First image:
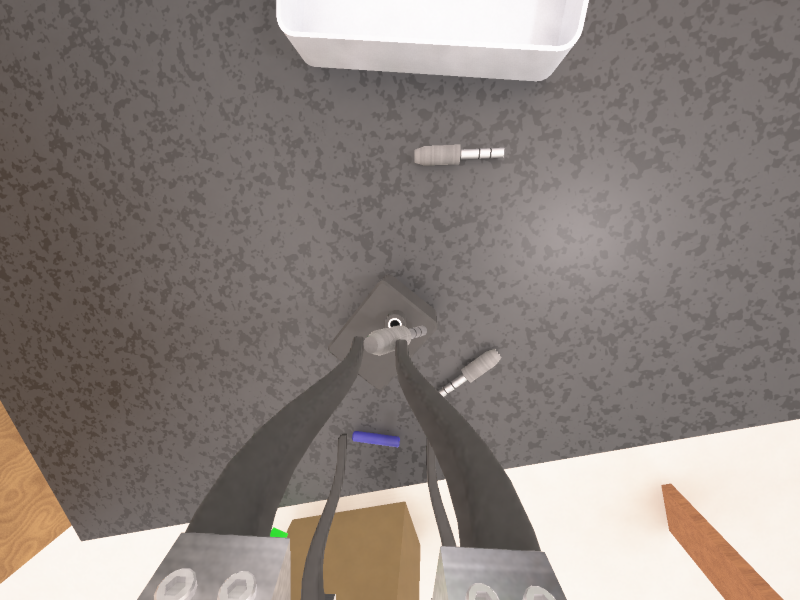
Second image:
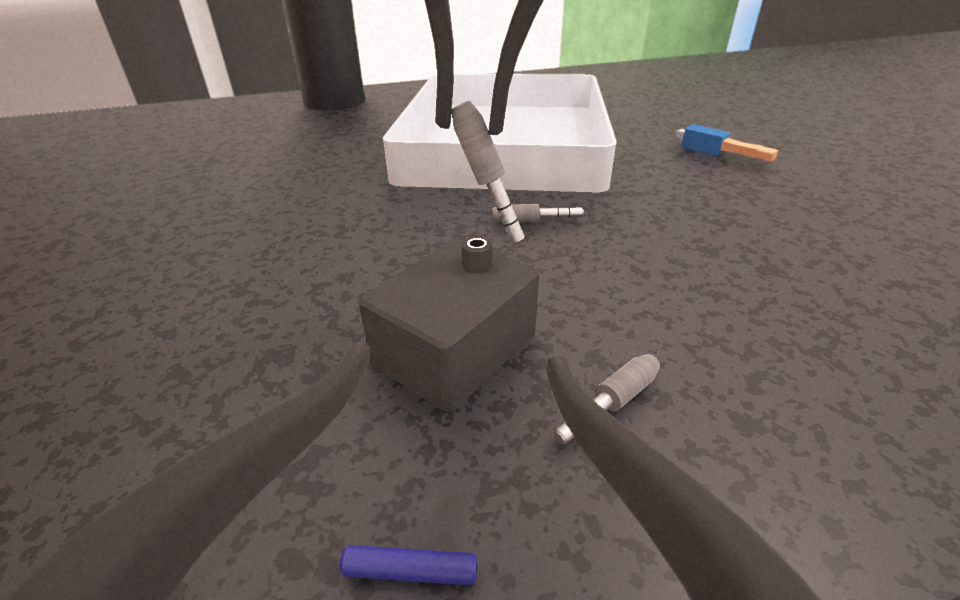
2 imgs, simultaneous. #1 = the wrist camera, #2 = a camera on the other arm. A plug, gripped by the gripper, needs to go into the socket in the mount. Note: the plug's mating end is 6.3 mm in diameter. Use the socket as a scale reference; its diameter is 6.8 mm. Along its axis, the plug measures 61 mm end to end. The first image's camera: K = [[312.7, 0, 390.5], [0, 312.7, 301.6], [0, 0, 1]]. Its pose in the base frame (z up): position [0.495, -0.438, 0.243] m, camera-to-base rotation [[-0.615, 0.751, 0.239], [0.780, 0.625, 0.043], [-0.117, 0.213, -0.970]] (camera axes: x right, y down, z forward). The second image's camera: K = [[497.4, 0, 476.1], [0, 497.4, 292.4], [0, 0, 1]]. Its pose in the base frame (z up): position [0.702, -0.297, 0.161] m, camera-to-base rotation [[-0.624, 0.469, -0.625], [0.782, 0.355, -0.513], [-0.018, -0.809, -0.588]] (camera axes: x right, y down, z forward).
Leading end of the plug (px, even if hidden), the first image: (423, 330)
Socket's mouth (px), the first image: (394, 324)
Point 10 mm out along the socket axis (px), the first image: (393, 329)
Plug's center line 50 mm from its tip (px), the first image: (382, 341)
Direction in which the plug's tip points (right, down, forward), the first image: [0.49, -0.03, 0.87]
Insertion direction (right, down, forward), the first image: [0.12, -0.21, 0.97]
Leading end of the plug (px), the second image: (518, 240)
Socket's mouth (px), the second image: (476, 243)
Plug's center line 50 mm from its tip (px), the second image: (472, 132)
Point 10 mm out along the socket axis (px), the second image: (476, 223)
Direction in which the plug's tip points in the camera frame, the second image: [0.40, 0.82, 0.40]
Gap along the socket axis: 2.5 mm
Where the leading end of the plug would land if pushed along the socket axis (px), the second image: (518, 245)
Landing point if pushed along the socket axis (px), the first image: (423, 329)
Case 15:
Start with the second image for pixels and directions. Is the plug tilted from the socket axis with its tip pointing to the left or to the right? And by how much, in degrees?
Right, 23 deg
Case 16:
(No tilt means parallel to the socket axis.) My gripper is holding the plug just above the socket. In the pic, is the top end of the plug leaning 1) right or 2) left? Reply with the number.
2
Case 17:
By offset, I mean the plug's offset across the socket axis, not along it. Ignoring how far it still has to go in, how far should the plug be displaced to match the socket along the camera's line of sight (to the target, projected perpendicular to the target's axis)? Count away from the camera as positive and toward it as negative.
+1.9 mm
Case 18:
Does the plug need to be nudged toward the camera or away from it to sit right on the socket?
Away from it
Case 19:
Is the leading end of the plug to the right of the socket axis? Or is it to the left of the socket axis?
Right
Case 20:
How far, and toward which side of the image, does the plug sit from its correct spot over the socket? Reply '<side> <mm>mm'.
right 18.4mm
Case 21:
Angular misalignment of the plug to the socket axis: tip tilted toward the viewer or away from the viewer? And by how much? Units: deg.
Toward, 9 deg
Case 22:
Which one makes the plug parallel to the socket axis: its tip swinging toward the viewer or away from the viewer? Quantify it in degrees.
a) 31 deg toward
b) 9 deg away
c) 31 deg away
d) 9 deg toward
b
